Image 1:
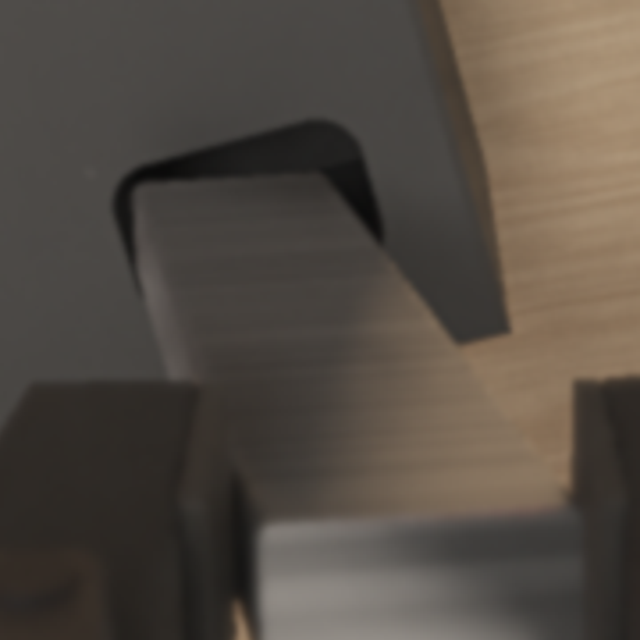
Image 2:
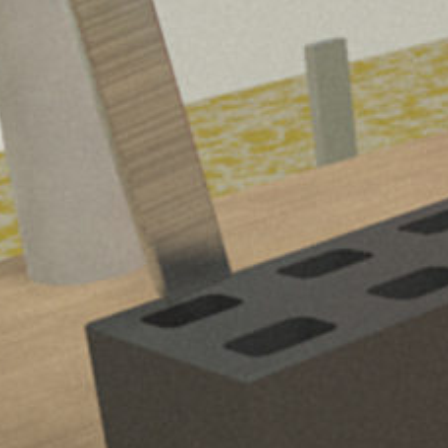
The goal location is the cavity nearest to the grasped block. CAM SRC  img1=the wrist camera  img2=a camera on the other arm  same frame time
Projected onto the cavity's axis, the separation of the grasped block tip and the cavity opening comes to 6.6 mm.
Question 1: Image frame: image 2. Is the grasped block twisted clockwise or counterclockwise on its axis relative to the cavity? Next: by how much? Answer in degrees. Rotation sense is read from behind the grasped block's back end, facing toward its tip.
clockwise, 14°
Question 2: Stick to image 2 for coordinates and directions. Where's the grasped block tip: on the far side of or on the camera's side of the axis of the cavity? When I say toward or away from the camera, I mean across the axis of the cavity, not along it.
camera's side
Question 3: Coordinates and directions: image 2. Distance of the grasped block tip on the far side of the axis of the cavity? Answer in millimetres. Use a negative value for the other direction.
-1
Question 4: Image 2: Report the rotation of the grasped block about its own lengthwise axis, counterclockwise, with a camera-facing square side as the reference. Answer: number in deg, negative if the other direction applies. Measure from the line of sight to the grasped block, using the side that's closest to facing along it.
+16
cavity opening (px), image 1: (247, 219)
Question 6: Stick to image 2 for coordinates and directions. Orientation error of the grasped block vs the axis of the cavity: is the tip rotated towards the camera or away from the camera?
away
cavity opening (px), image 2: (192, 310)
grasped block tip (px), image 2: (194, 284)
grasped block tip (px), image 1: (232, 226)
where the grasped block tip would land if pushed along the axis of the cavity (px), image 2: (198, 311)
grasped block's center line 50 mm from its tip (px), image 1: (316, 389)
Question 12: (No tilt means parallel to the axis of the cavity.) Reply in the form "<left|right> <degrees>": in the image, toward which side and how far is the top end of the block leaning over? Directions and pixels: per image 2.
left 8
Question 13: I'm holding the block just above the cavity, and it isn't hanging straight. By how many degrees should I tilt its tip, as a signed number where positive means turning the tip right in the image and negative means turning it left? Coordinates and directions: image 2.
-8°
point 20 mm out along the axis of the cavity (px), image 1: (234, 294)
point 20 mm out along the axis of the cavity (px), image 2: (180, 229)
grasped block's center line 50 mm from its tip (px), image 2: (132, 84)
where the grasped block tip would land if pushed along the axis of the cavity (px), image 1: (236, 203)
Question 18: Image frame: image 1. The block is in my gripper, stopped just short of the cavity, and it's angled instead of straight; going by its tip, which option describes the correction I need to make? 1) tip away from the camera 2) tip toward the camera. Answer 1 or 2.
2
